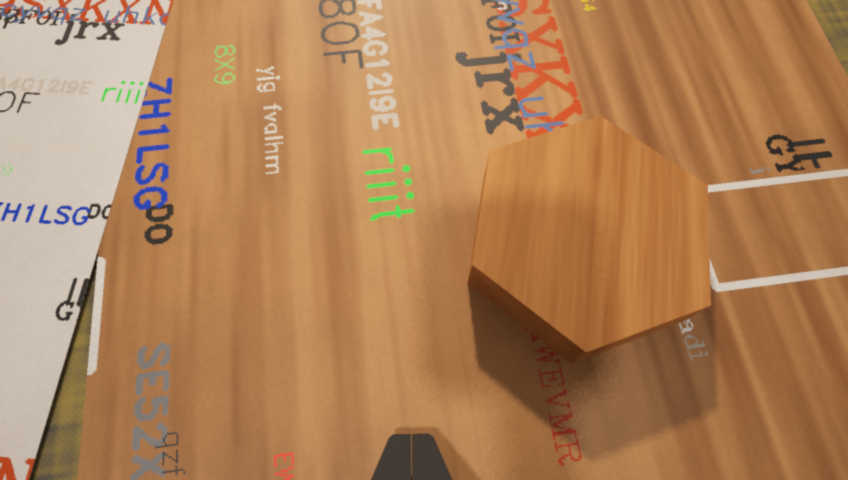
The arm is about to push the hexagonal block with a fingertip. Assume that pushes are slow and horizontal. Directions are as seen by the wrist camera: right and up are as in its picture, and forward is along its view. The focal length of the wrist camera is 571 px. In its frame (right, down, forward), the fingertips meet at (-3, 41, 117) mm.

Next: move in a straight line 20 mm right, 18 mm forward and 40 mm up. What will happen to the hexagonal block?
It slides, and turns clockwise by about 15° (seen from above).

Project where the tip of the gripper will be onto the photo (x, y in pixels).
(496, 245)

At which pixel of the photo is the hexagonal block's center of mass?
(586, 234)
